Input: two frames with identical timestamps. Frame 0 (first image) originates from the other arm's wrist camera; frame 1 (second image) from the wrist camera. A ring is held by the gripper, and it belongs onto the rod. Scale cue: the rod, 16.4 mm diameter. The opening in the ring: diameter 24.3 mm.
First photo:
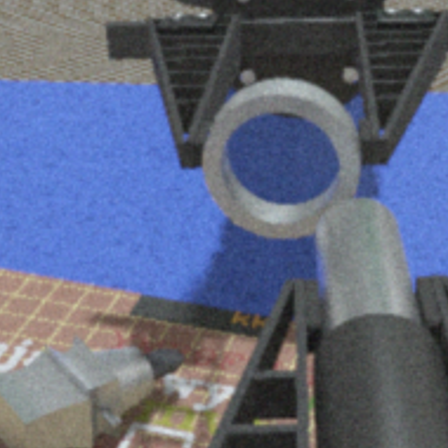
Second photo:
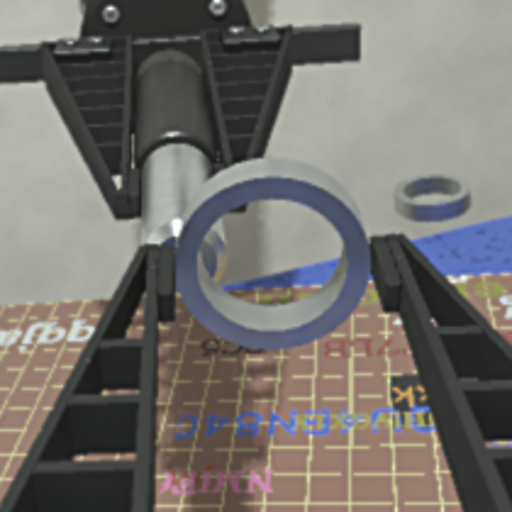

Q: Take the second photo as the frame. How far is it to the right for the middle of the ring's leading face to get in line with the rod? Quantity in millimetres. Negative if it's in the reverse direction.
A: -15.7
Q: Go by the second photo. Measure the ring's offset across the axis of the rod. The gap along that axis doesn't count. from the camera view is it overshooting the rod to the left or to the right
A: to the right
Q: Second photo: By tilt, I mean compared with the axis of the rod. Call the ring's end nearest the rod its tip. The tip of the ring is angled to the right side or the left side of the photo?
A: It is angled to the right side.
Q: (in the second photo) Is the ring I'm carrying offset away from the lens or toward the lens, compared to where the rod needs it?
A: It's offset toward the lens.
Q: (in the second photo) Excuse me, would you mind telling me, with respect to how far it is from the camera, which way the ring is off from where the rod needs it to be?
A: Too near the camera
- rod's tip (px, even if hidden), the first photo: [356, 231]
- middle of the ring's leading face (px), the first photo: [280, 169]
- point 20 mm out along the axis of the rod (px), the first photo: [350, 187]
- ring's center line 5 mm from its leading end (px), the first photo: [282, 159]
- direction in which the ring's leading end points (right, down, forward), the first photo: [-0.10, 0.52, -0.85]
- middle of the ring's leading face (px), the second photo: [270, 244]
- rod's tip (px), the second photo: [184, 264]
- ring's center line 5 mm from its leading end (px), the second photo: [271, 258]
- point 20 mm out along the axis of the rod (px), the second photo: [189, 319]
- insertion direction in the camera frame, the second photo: [-0.01, -0.46, 0.89]
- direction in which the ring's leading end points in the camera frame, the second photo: [0.09, -0.46, 0.88]
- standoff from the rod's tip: 11.1 mm
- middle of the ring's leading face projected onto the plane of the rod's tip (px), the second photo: [263, 217]
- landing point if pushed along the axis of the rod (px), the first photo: [279, 193]
